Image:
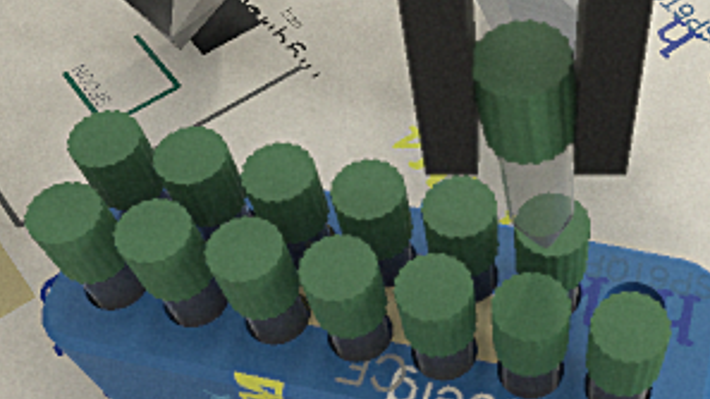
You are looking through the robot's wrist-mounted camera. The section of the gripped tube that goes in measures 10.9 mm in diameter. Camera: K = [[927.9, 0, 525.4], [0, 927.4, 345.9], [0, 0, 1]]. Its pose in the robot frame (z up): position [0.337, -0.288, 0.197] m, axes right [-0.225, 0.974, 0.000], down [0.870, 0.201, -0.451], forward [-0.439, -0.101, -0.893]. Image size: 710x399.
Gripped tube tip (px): [545, 241]
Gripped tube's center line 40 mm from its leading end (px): [523, 75]
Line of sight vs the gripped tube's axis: 34°
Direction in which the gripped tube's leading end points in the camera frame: [0.09, 0.45, 0.89]
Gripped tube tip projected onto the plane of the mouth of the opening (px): [543, 316]

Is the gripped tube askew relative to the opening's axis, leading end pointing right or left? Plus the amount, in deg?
Right, 5°

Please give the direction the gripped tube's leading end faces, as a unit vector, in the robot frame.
[-0.02, 0.09, -1.00]

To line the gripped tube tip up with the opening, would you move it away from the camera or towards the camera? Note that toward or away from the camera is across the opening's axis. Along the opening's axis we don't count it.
Away

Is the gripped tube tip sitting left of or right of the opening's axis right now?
Left

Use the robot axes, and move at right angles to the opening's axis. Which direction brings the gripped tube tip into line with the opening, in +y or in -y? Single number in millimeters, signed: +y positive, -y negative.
17.1

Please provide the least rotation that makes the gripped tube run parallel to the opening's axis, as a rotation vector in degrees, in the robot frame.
[-5, -1, 0]

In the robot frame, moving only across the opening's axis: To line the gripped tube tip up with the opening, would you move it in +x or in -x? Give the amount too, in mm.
-x, 5.5 mm
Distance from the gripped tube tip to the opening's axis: 17.9 mm
